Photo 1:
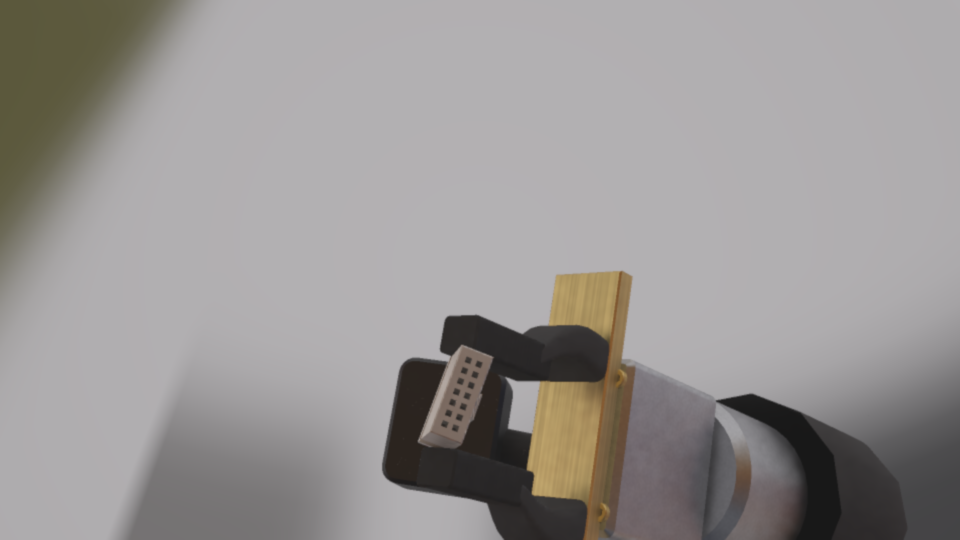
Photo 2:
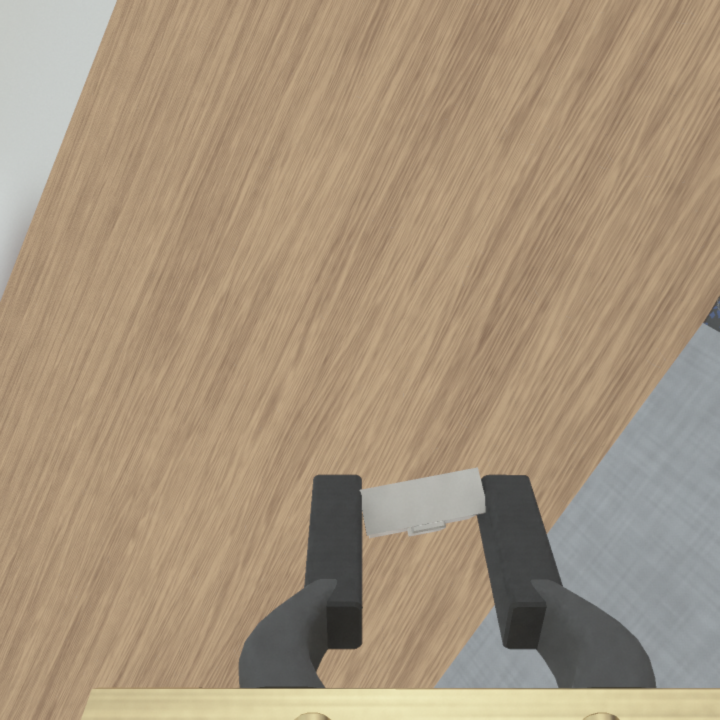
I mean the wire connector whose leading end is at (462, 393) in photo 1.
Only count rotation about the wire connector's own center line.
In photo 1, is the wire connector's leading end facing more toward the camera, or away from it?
toward

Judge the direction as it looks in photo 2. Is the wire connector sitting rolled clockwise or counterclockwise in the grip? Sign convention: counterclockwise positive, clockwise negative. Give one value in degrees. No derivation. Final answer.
11

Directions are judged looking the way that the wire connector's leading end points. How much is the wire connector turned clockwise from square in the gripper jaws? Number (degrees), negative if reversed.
-11
